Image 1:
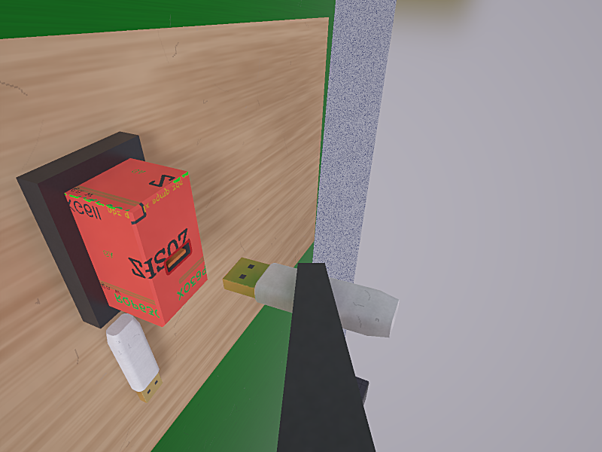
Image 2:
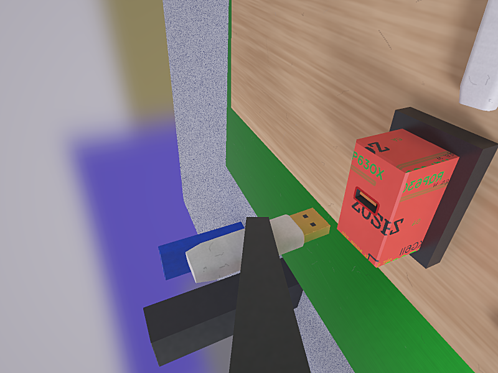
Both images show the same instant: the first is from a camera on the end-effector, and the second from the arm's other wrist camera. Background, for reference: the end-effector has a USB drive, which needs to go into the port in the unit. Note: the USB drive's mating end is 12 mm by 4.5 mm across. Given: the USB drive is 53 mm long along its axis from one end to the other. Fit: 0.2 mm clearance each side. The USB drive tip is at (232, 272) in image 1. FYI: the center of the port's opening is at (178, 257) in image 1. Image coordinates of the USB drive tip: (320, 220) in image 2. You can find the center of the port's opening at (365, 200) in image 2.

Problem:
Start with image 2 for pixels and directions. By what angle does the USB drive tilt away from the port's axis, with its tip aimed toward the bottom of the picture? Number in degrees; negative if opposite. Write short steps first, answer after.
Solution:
Tip at (320, 220)
50 mm back along its center line: (200, 263)
If it were straight, that would be at (199, 260)
The difference has a component of 3.7 px toward the bottom of the picture
At about 2.94 px/mm, that's 3.7 / 2.94 = 1.3 mm
Its rear end leans asin(1.3 / 50) = 1° that way, so its tip points toward the top of the picture
Final answer: -1
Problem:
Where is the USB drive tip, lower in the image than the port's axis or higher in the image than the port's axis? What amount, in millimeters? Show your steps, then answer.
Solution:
Tip at (320, 220), port at (365, 200)
Gap along the axis ≈ 23.2 mm
Pushed straight in, it lands at (366, 205)
Its miss has a component of 4.4 px toward the bottom of the picture
Scale that way ≈ 2.4 px/mm
Offset = 4.4 / 2.4 = 1.8 mm
Final answer: 1.8 mm lower
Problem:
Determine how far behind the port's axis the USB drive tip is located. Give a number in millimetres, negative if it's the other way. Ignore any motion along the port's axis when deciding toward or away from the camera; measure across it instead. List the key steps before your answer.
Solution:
Image 2: tip at (320, 220), port at (365, 200)
Image 1: tip at (232, 272), port at (178, 257)
Let g be the gap along the axis, d the offset away from image 2's camera, and s the offset downward in image 2
s ≈ 1.8 mm
In image 2 it looks 18.5 mm out along the axis: 0.78 g + 0.63 d - 0.01 s = 18.5
In image 1 it looks -0.6 mm across the axis (down is positive): -1.0 d + 0.09 s = -0.6
Solving: g = 23.1 mm, d = 0.8 mm
Final answer: 0.8
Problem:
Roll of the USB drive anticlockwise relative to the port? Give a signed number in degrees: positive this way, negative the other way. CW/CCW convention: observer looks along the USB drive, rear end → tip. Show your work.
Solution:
Across its tip, its midline runs from (312, 211) to (330, 229)
Matched to the port, that would run from (312, 211) to (330, 229)
So it's rolled about 0°
Final answer: 0
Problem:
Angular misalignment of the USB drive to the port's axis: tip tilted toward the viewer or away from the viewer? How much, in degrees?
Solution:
2 degrees toward
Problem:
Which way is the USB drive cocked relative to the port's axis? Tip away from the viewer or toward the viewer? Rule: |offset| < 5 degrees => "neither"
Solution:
neither
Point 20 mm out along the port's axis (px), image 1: (226, 272)
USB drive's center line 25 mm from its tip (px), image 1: (302, 292)
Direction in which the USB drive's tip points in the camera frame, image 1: [-0.92, -0.20, 0.35]
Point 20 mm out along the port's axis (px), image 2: (326, 213)
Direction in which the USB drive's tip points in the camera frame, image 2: [0.91, -0.27, 0.32]
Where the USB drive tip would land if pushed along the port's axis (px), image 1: (176, 254)
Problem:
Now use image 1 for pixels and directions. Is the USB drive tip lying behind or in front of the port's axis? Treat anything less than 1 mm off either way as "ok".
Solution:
In front
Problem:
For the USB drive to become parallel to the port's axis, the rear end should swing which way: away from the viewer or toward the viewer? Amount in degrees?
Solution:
2 degrees away
